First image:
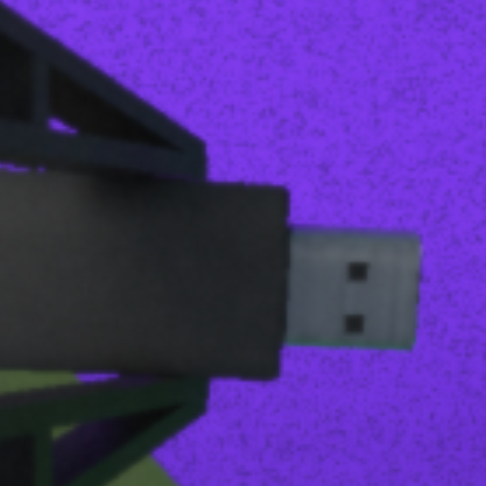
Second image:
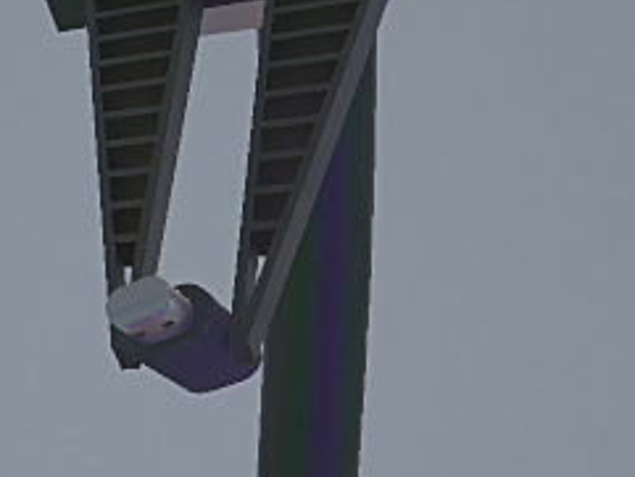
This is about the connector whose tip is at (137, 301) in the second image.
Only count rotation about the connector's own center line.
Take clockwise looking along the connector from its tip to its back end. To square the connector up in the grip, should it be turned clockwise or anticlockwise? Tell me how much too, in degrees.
16° clockwise
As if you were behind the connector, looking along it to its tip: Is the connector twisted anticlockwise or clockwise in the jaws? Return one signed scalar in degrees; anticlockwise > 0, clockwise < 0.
-16
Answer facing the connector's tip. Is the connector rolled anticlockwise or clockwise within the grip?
anticlockwise
